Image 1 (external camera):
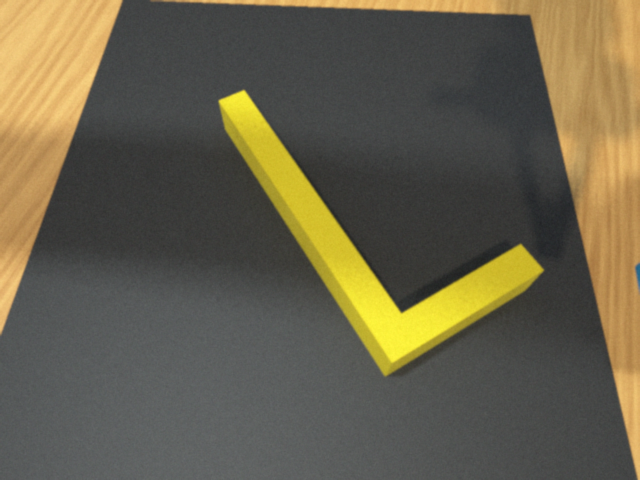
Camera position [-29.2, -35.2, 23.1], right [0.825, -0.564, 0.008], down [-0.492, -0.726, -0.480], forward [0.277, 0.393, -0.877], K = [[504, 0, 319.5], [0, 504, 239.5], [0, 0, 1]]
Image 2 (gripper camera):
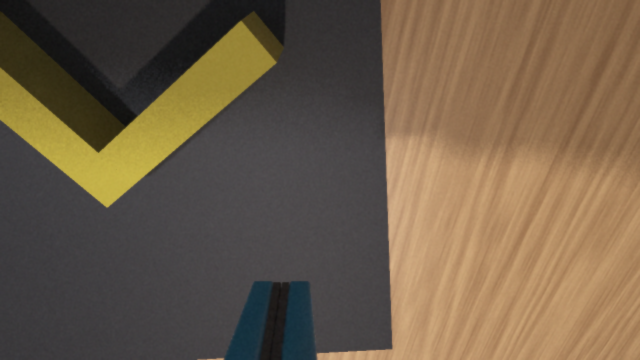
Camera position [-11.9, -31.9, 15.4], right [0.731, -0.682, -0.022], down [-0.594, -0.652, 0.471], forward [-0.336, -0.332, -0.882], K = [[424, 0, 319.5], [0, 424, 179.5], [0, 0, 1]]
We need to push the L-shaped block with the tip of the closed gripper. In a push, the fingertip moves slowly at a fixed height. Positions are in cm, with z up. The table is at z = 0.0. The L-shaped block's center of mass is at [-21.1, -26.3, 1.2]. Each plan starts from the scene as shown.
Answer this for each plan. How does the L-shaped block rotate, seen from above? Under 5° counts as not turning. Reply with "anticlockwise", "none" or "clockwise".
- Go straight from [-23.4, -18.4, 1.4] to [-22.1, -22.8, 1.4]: clockwise
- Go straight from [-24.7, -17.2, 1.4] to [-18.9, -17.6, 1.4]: clockwise
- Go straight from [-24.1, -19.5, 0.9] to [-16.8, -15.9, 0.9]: clockwise
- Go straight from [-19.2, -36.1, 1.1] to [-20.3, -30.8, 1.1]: none
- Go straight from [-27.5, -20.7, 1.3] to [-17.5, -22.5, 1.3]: clockwise
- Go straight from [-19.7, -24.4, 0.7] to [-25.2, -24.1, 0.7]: anticlockwise
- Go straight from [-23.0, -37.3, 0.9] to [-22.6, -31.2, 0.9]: none
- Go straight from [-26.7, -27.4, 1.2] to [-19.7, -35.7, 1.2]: anticlockwise
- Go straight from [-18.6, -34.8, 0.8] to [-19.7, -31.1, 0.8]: none
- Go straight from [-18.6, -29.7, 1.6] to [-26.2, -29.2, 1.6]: clockwise
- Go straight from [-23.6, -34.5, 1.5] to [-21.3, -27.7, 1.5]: none
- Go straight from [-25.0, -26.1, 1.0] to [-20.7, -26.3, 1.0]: none
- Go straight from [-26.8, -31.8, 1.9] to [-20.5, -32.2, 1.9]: anticlockwise
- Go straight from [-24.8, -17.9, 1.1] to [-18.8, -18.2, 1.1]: clockwise
